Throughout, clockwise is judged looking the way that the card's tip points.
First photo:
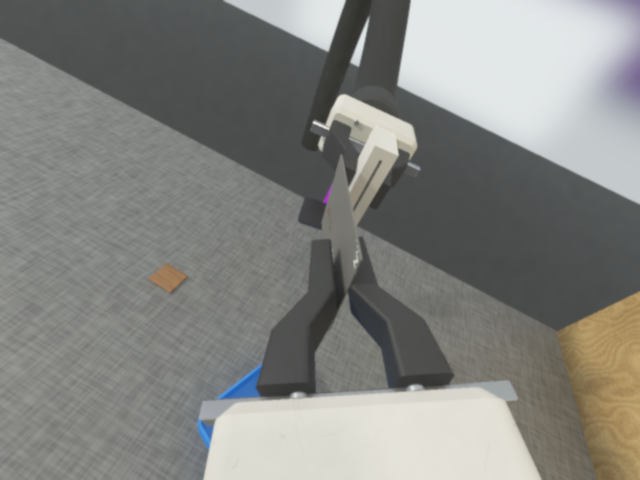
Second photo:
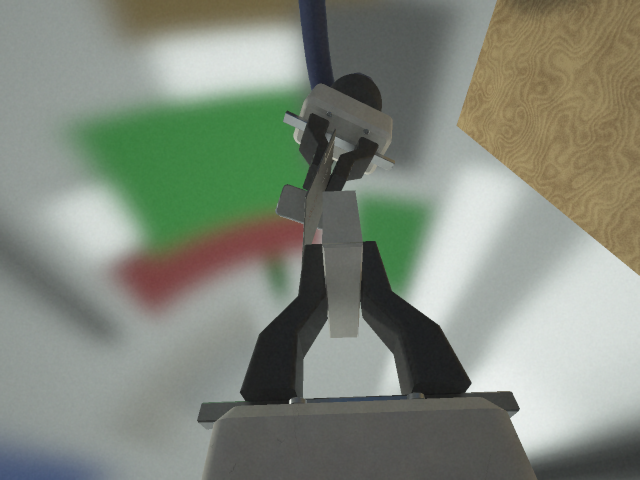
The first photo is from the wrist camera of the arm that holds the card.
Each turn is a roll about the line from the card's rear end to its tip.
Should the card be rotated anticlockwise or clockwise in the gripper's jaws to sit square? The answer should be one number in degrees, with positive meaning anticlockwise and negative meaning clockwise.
16
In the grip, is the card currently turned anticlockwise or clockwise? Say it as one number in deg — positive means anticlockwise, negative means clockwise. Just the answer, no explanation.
-16
